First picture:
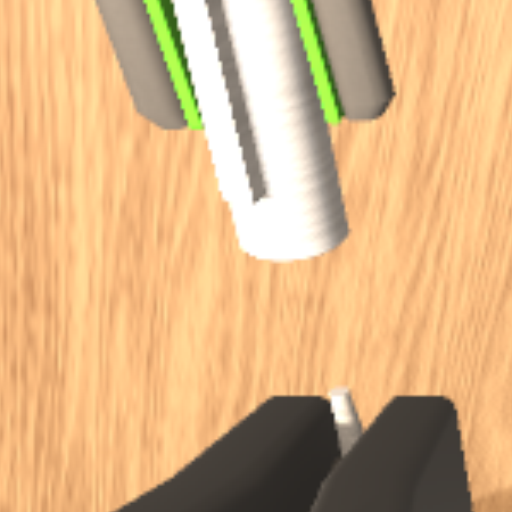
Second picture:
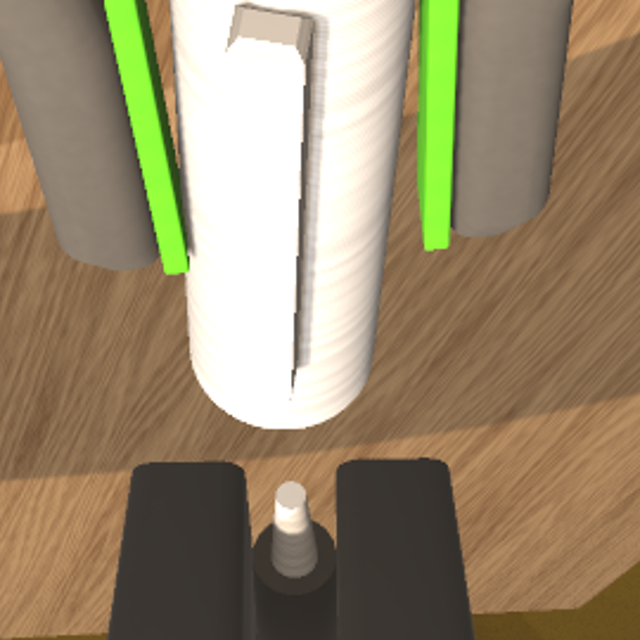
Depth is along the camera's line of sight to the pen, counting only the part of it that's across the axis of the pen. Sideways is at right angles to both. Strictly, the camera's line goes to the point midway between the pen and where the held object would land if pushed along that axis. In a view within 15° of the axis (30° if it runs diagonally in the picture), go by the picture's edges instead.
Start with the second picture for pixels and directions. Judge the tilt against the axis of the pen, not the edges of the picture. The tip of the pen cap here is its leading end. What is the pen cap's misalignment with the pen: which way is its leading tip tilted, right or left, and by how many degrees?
Left, 2.7 degrees

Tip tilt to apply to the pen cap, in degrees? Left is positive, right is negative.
-2.7°

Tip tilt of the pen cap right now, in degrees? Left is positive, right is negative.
+2.7°
